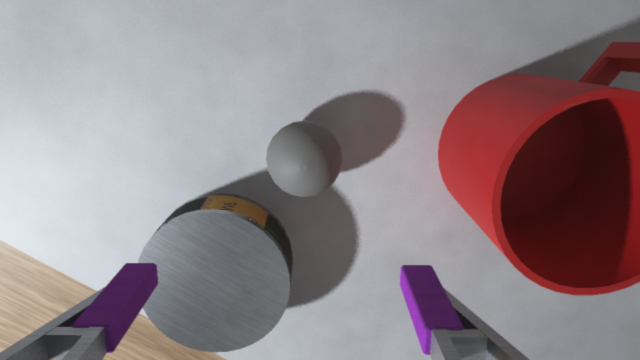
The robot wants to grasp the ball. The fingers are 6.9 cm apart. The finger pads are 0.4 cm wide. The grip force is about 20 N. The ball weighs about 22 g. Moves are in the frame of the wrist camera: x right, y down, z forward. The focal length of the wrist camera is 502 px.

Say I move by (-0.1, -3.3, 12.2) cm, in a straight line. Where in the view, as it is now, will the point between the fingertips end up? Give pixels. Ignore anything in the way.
(296, 168)

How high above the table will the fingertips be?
2.9 cm

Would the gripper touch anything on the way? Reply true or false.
false
